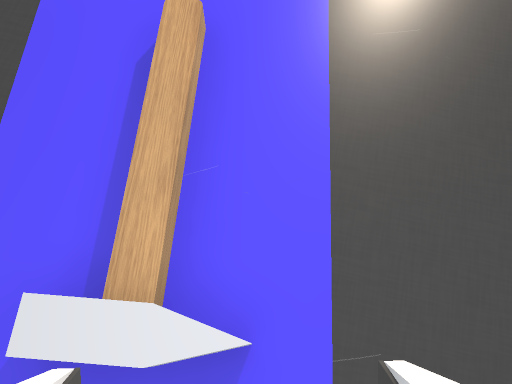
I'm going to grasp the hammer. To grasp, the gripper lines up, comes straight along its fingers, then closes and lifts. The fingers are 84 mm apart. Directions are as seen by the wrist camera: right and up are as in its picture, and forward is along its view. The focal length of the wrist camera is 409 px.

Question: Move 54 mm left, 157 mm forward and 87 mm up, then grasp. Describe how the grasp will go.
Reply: It swings in the fingers, since they grip too far from its center of mass.
